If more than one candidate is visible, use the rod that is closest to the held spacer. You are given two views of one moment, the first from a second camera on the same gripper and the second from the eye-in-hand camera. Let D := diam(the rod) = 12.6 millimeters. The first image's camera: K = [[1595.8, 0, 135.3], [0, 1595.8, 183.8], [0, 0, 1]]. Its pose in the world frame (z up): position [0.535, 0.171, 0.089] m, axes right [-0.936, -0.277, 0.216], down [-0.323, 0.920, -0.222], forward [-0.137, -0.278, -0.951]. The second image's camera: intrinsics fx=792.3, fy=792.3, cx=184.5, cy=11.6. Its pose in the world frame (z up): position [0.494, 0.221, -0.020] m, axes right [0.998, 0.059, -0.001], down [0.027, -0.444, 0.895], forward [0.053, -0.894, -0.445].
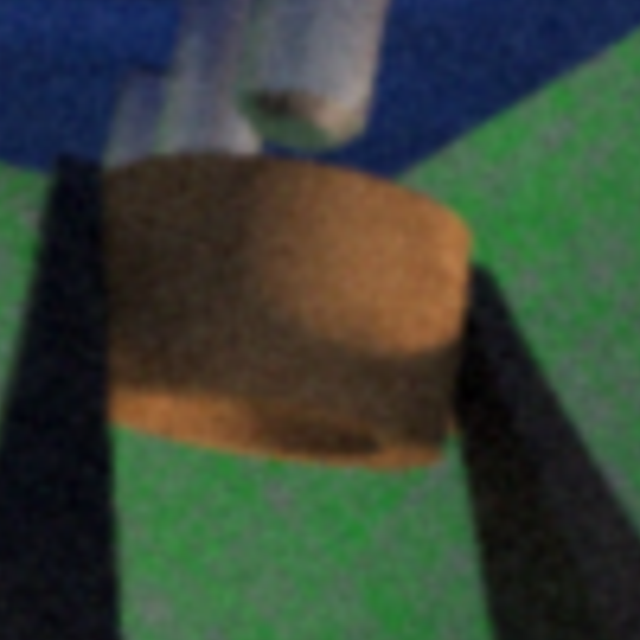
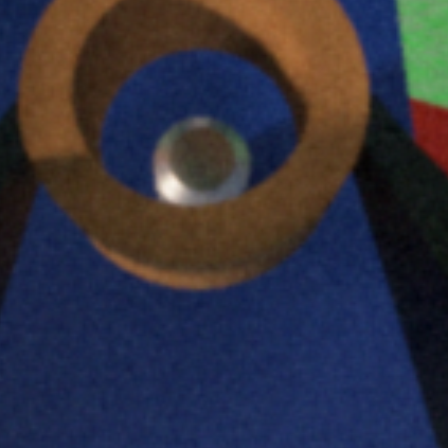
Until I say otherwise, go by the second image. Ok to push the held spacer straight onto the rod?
Yes. It's lined up and straight, so push it straight on.
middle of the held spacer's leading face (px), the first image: [282, 214]
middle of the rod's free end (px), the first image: [293, 133]
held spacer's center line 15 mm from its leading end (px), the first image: [258, 373]
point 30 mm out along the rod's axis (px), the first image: [232, 450]
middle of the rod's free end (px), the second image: [201, 158]
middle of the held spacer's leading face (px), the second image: [198, 140]
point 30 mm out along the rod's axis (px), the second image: [203, 71]
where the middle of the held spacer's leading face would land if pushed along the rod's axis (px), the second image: [198, 158]
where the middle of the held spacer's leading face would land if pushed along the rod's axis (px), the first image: [298, 135]
